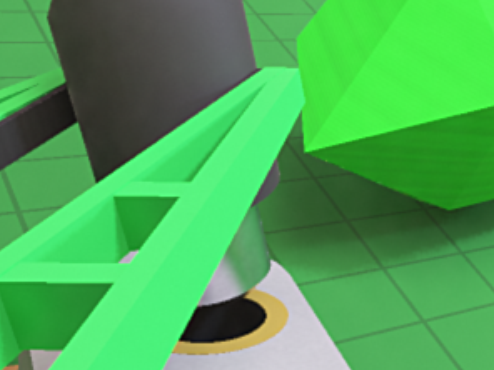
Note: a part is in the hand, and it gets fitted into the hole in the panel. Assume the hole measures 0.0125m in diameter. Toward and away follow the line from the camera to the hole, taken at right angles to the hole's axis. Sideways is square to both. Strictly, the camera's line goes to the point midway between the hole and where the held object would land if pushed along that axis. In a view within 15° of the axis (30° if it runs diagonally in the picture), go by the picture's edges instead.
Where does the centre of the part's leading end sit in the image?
(220,288)
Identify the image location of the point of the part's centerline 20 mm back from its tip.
(184,148)
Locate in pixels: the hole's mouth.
(211,317)
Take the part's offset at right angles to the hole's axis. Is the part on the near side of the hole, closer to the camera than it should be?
No
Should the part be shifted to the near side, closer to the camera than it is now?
Yes
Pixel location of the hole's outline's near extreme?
(208,343)
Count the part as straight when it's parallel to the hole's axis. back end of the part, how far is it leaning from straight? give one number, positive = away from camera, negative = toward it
-4°
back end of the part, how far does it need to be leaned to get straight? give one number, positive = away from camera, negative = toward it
+4°
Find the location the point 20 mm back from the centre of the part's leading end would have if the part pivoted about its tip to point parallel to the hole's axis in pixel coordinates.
(236,140)
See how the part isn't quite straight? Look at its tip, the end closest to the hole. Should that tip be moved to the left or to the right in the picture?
Left
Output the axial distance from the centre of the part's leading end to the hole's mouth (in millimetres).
3.2
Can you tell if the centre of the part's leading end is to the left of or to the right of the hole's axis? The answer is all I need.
Right
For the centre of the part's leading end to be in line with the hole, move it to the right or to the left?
Left
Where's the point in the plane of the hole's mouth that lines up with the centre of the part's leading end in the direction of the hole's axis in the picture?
(217,311)
